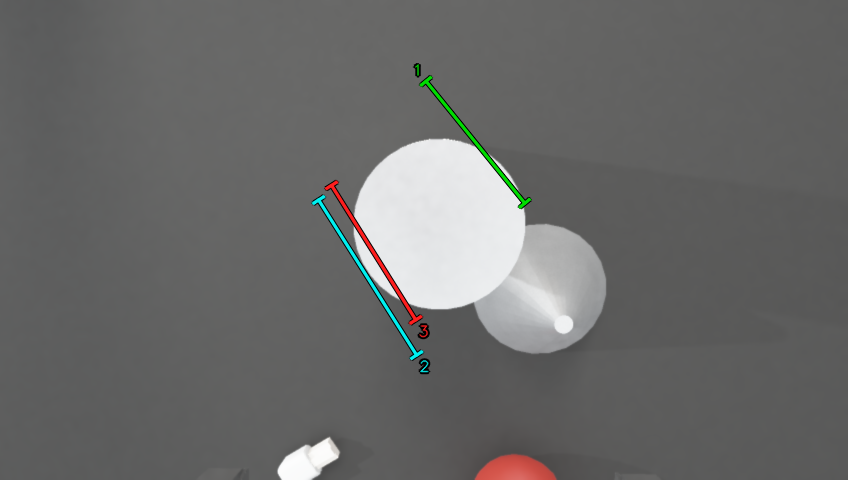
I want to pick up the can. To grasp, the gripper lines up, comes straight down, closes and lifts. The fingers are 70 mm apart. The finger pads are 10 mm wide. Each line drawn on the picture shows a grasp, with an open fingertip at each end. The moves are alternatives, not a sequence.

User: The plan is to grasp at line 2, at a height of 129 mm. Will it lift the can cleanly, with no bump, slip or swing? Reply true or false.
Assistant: false

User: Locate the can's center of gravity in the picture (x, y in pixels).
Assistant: [438, 208]

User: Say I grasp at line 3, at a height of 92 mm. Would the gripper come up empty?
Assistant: Yes
